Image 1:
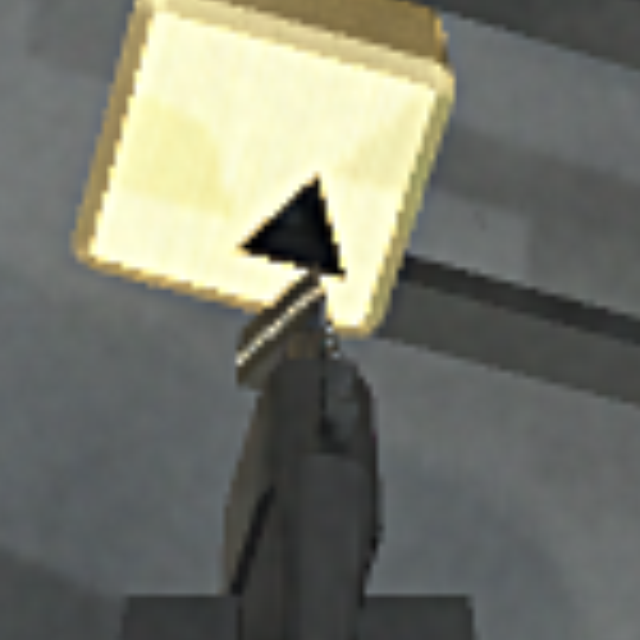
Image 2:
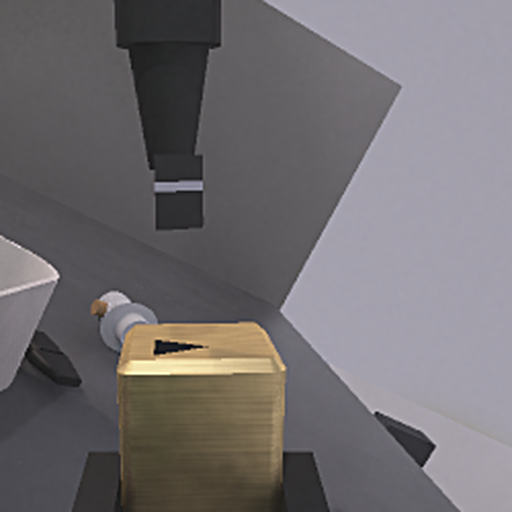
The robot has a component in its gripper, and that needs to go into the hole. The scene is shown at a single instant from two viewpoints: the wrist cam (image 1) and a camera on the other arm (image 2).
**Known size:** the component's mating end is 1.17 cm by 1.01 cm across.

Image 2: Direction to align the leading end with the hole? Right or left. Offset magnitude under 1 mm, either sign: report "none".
none
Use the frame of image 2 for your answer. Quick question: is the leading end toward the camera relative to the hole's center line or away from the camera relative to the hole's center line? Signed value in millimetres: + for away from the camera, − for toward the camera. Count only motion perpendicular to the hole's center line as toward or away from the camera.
0.0
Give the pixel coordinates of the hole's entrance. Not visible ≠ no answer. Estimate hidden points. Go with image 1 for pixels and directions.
(299, 235)
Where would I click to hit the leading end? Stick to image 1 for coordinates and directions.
(299, 315)
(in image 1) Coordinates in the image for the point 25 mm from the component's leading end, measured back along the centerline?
(298, 410)
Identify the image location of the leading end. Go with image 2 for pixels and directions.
(172, 228)
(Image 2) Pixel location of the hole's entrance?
(172, 347)
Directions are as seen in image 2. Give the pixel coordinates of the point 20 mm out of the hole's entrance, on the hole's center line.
(171, 258)
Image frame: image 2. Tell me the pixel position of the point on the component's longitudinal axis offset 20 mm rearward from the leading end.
(170, 130)
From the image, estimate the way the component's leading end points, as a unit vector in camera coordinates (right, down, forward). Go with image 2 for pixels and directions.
[0.01, 0.96, 0.29]
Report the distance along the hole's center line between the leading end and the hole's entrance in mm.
26.5 mm
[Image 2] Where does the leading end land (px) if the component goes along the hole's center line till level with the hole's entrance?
(174, 346)
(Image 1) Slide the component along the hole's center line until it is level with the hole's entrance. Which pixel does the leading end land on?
(299, 232)
